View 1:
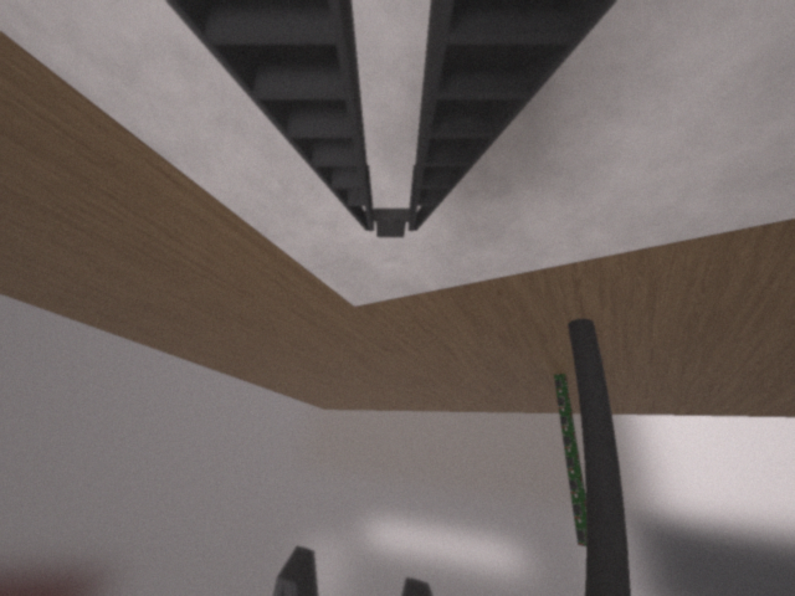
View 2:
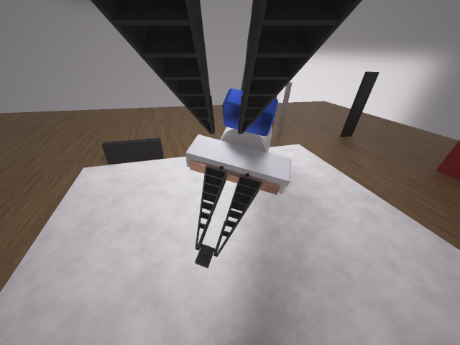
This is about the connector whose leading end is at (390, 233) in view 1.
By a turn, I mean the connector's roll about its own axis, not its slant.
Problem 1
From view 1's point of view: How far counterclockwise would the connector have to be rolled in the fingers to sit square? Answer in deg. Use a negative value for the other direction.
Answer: 0
